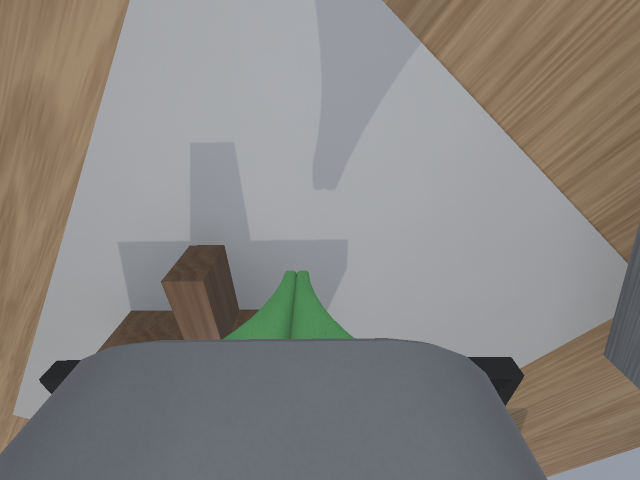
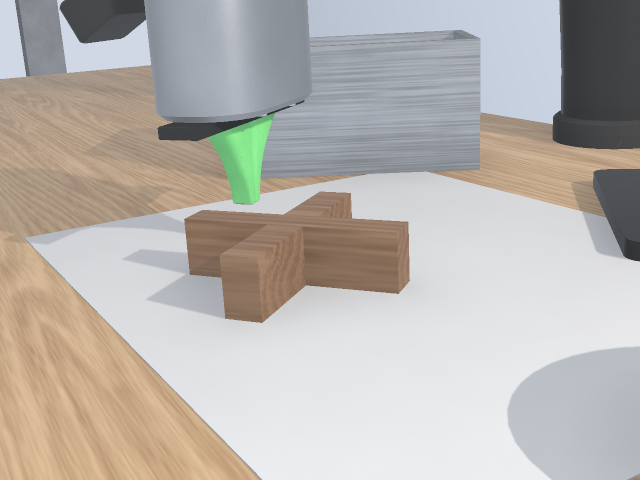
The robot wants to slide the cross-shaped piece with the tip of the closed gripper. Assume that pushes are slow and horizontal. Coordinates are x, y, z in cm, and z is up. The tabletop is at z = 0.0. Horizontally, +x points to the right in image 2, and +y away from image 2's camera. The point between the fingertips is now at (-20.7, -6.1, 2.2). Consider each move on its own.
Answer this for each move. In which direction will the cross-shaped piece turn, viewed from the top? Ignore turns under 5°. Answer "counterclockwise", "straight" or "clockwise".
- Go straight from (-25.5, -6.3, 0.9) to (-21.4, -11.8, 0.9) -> counterclockwise
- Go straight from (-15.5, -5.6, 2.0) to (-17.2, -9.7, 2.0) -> straight
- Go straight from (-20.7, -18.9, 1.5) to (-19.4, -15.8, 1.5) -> straight
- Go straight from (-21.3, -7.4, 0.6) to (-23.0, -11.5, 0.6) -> counterclockwise
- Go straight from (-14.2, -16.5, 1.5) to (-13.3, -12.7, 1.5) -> counterclockwise
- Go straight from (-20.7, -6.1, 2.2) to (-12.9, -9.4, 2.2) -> clockwise
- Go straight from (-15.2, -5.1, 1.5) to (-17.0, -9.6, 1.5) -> straight
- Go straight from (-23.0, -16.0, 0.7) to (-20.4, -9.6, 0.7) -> clockwise
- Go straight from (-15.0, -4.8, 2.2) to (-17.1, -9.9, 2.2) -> straight
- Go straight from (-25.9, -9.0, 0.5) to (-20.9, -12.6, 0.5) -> counterclockwise
